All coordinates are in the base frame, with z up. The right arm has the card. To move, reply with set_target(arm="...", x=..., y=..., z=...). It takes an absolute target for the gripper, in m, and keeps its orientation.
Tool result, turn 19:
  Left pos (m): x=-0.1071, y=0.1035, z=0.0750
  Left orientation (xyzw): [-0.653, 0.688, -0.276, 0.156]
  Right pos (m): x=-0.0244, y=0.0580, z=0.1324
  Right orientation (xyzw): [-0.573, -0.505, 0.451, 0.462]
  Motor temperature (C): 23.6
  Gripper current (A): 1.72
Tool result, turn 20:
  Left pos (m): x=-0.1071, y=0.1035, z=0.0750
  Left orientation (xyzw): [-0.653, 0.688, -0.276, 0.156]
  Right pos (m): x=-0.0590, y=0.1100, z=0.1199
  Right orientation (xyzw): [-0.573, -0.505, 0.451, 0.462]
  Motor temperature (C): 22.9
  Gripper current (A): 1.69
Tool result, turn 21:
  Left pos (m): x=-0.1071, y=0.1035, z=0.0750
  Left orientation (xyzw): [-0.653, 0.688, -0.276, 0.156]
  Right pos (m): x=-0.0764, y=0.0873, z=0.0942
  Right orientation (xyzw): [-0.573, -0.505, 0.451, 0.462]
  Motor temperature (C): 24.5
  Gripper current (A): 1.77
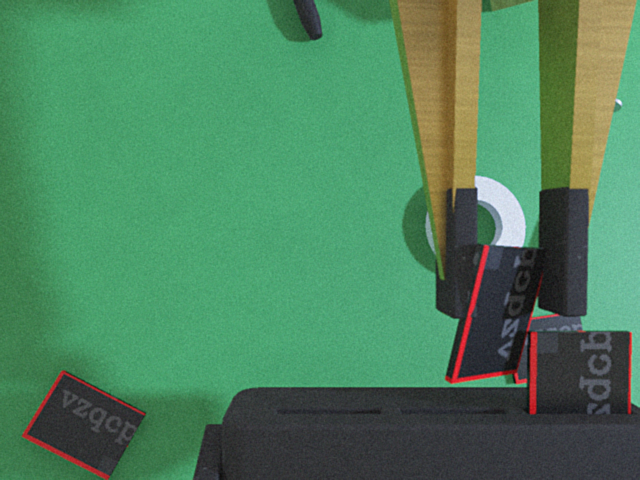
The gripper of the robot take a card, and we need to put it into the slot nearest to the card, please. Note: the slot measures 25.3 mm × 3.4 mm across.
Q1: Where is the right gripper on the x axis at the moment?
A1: -0.0764 m
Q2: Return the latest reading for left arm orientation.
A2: [-0.653, 0.688, -0.276, 0.156]
